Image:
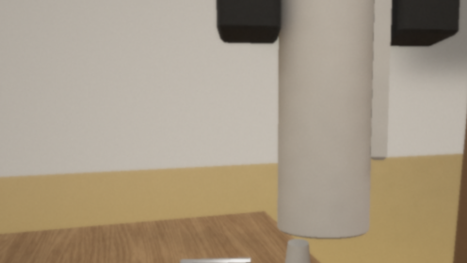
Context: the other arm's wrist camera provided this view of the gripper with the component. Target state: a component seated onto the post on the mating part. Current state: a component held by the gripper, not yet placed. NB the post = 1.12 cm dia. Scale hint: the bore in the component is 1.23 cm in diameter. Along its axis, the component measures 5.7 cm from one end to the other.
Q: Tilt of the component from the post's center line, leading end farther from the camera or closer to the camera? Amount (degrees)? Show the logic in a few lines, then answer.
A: If it were straight, the component would be seen about 70° from end-on
It's seen about 78° from end-on
Its tail end leans 78 - 70 = 8° farther from the camera, so its leading end points closer to the camera
So: Closer, 8°

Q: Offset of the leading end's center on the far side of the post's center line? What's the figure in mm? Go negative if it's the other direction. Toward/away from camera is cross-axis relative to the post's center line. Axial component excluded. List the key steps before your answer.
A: Leading end at [322, 228], post at [298, 242]
Gap along the axis ≈ 1.7 mm
Pushed straight on, it lands at [322, 238]
Its miss has a component of 5.2 px farther from the camera
Scale that way ≈ 2.29 px/mm
Offset = 5.2 / 2.29 = 2.3 mm
So: 2.3

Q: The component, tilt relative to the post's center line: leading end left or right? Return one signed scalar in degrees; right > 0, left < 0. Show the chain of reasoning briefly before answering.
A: Leading end at [322, 228]
30 mm back along its center line: [325, 39]
If it were straight, that would be at [329, 36]
The difference has a component of 3.4 px left
At about 6.6 px/mm, that's 3.4 / 6.6 = 0.5 mm
Its tail end leans asin(0.5 / 30) = 1° that way, so its leading end points right
So: 1

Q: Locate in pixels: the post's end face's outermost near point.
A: [297, 246]

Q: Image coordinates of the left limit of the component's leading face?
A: [277, 227]

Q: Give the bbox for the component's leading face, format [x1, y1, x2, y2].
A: [277, 219, 369, 239]

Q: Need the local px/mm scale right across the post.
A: 6.3

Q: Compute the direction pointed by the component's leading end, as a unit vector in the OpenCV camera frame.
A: [-0.01, 1.00, 0.09]
